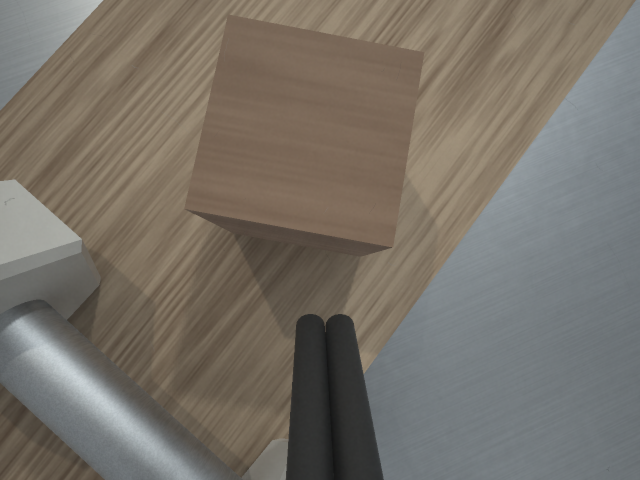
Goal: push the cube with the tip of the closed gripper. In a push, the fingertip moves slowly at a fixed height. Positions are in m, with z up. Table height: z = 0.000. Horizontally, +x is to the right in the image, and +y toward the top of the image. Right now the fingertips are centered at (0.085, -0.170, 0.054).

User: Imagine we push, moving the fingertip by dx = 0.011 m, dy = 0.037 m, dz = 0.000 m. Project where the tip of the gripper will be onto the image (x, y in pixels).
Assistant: (359, 209)

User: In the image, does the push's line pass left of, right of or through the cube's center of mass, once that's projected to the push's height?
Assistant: Right of it

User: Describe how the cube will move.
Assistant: It slides, and turns counterclockwise by about 15° (seen from above).
